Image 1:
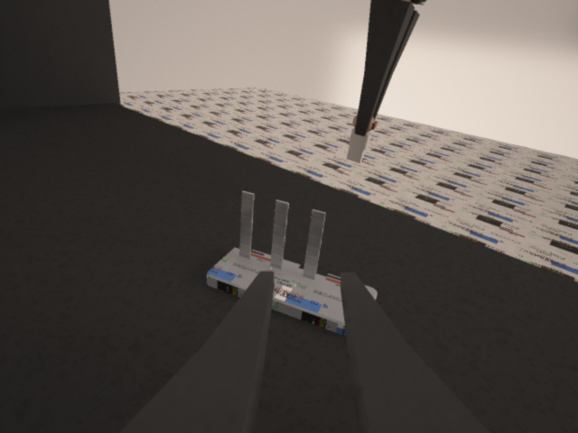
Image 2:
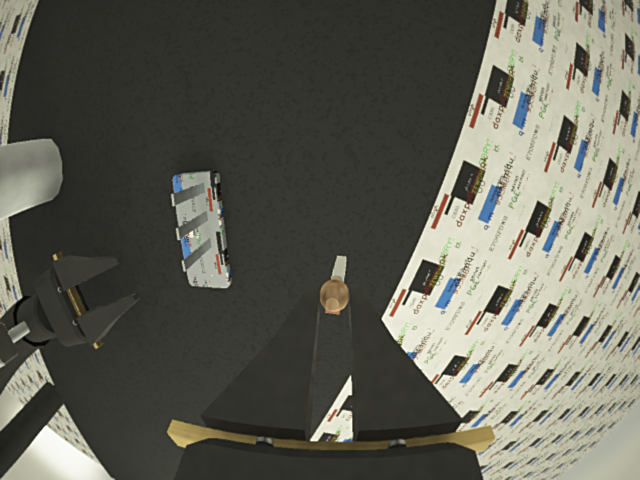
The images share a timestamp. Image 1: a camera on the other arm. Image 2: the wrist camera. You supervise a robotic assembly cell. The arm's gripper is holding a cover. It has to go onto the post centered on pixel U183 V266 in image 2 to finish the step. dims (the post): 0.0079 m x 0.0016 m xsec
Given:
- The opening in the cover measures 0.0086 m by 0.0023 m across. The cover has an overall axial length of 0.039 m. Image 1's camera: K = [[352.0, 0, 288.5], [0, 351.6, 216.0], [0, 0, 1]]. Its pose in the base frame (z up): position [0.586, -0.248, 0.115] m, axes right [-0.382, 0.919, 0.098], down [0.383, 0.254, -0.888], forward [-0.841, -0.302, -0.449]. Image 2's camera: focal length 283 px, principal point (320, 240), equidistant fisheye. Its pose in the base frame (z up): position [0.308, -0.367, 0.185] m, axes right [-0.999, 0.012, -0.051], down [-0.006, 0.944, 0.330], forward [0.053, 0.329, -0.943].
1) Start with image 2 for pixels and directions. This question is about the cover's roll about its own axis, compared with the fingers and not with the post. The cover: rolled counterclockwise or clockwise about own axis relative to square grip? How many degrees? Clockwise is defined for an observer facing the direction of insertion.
Clockwise, 4°
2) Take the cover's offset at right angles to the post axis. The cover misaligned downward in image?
No
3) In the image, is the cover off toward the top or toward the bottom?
Top
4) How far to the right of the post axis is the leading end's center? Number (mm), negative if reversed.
105
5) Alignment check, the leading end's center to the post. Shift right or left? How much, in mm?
Left, 105 mm
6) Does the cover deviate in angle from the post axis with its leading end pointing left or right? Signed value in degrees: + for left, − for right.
-7
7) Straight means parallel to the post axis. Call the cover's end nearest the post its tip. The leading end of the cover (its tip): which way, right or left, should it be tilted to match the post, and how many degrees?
Left, 7°
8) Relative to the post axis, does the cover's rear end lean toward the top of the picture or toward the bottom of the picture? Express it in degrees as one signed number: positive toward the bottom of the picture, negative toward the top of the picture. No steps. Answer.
5
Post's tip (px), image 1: (319, 211)
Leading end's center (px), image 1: (354, 159)
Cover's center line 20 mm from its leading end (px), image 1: (360, 137)
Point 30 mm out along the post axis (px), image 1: (326, 160)
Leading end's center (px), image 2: (341, 264)
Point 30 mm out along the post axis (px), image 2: (161, 286)
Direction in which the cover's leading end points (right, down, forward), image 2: [0.17, -0.41, 0.90]
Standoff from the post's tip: 2 mm
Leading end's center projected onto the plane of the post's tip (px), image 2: (341, 263)
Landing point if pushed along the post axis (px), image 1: (353, 162)
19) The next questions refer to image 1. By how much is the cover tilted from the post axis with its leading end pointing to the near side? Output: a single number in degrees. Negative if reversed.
-8
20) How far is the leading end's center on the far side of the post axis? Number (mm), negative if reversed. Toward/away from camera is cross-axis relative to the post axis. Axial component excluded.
104
